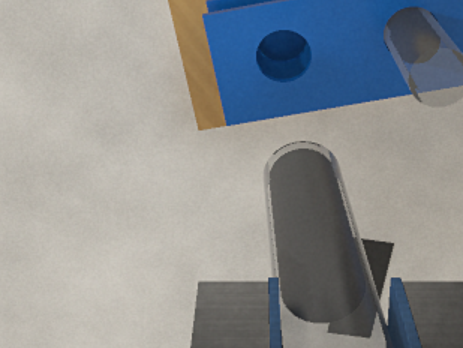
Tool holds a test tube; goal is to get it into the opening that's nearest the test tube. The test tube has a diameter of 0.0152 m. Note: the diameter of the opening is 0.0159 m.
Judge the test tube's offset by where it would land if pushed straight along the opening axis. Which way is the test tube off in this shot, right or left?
It's off to the right.

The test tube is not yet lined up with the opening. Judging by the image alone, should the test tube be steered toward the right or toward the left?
Toward the left

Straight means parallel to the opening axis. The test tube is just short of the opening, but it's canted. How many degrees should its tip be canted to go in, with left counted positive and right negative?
-2°

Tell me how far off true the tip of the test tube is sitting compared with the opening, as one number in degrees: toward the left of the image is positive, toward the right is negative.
2°
